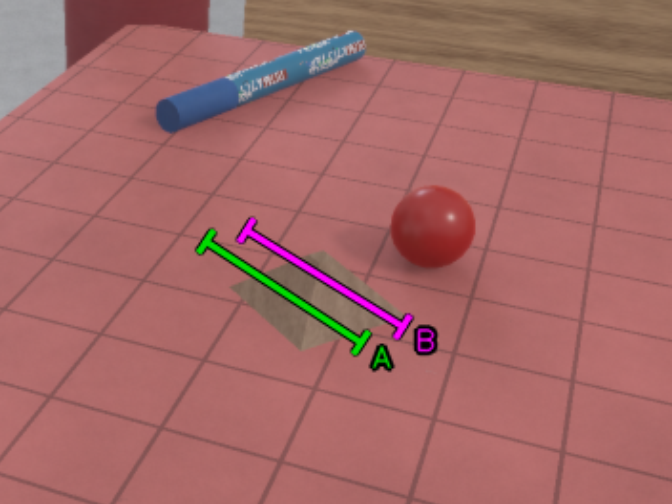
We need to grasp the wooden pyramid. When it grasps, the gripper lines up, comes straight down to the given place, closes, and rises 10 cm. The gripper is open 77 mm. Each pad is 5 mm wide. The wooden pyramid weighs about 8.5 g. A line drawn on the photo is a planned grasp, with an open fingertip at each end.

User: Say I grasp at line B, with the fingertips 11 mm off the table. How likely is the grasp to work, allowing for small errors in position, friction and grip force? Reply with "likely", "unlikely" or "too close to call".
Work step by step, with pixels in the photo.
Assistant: Open fingertips: [246, 230] and [402, 326]
Way in: clear.
The fingers overlap it by 8 mm from their tips.
They meet a corner or a slope.
That's too steep for friction to hold.
Answer: unlikely
